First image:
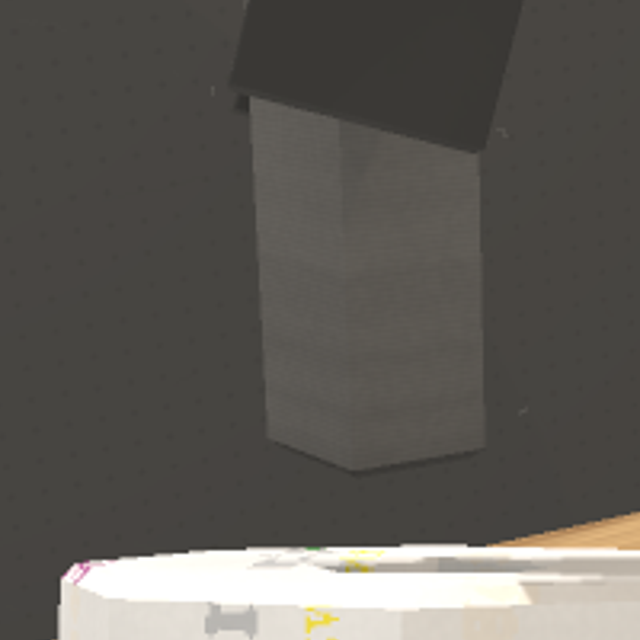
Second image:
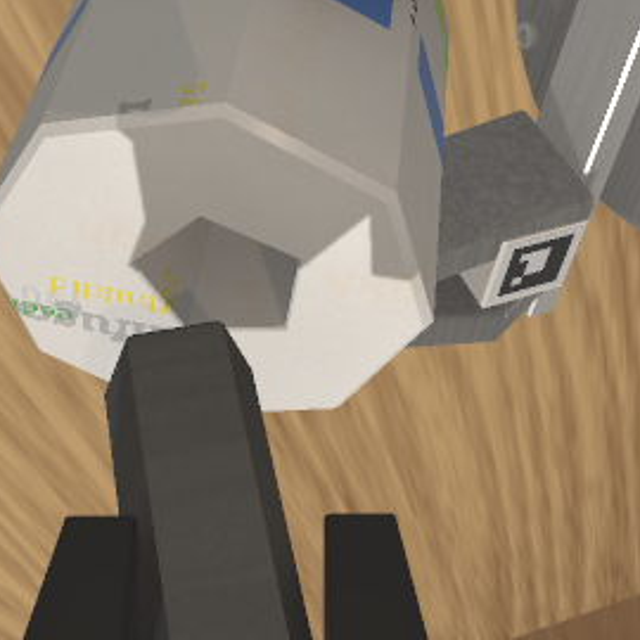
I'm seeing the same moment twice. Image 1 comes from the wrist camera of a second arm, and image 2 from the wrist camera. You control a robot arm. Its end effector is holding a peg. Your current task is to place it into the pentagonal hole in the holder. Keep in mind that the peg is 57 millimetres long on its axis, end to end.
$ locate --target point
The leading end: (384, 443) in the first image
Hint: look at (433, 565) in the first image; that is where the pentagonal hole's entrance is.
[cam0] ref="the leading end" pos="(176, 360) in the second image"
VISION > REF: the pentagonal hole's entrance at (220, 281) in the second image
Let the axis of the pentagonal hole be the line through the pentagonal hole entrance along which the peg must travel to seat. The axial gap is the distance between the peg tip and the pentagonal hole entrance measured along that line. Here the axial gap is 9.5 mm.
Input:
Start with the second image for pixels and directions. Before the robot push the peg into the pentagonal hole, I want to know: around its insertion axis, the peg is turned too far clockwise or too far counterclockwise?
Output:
Too far counterclockwise

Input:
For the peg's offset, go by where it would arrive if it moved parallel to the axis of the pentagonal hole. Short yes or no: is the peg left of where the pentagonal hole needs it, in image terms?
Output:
Yes

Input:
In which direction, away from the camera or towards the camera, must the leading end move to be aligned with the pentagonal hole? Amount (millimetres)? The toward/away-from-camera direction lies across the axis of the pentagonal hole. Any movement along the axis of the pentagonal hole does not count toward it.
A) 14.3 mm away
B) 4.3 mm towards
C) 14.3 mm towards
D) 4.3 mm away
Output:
B
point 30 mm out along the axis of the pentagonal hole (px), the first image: (435, 186)
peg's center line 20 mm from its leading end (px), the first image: (375, 200)
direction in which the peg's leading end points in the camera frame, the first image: [0.02, 0.97, 0.25]
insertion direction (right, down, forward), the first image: [0.00, 1.00, -0.09]
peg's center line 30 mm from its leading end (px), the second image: (219, 609)
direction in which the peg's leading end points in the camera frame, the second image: [-0.20, -0.66, 0.72]
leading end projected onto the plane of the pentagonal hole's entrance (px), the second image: (191, 298)
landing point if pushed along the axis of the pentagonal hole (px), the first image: (383, 562)

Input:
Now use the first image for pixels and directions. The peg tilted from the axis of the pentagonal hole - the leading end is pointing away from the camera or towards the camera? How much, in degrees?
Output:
away, 20 deg
